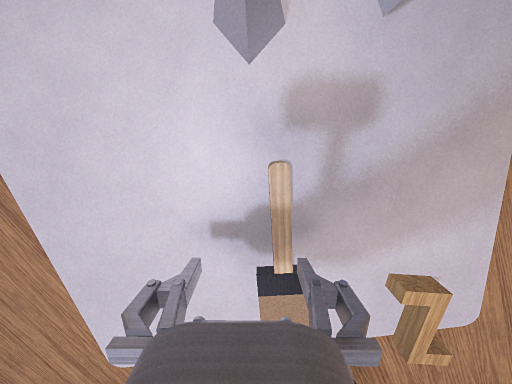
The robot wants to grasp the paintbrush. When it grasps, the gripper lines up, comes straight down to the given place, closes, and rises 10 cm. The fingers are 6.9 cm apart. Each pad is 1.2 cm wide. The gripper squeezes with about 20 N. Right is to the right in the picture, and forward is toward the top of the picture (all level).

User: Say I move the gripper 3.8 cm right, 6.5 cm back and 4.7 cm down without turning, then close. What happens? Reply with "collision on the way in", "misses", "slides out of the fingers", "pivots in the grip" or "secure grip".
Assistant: secure grip
